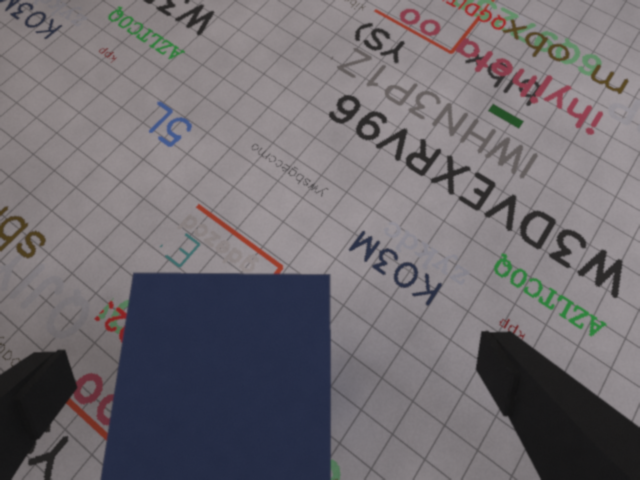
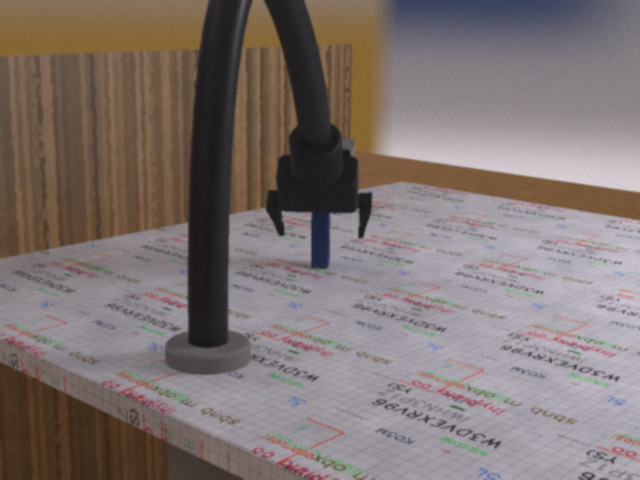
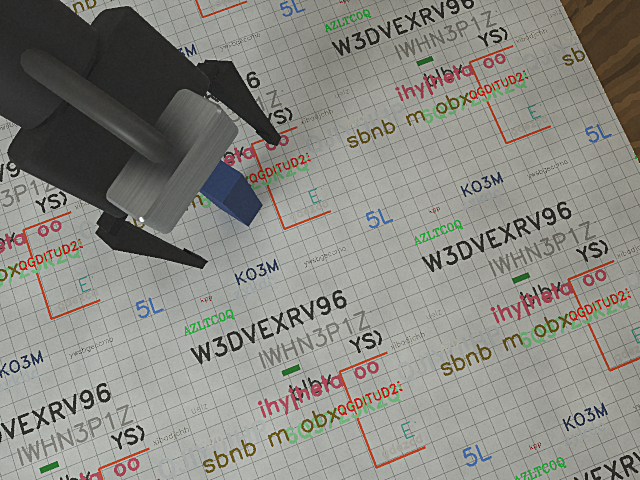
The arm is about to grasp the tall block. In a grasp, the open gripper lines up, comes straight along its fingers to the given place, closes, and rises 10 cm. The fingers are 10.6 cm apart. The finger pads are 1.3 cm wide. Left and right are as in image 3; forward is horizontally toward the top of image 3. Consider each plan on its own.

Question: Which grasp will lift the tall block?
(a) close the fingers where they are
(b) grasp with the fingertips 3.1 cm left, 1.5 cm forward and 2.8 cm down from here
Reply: (a)

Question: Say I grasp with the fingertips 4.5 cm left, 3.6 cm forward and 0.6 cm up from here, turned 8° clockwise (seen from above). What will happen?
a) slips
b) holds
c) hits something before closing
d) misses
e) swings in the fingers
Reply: d

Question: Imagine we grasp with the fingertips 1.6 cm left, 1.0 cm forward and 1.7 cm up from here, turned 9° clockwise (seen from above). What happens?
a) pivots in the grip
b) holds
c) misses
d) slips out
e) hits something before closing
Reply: b

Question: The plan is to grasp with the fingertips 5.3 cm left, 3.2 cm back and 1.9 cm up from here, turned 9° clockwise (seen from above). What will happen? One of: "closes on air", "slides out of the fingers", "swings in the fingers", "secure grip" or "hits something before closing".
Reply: hits something before closing

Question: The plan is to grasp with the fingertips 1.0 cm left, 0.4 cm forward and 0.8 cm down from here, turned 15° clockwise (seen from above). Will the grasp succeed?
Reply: Yes.

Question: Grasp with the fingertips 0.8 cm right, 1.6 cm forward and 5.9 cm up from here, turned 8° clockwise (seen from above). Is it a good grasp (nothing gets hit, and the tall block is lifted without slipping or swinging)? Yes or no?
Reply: Yes

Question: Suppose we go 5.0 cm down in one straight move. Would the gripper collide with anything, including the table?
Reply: Yes

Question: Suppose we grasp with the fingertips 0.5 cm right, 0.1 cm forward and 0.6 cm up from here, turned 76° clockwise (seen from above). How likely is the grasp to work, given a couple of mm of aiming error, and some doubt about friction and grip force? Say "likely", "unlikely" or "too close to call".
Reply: likely

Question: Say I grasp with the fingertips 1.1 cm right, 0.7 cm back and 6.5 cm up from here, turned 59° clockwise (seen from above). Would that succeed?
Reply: No
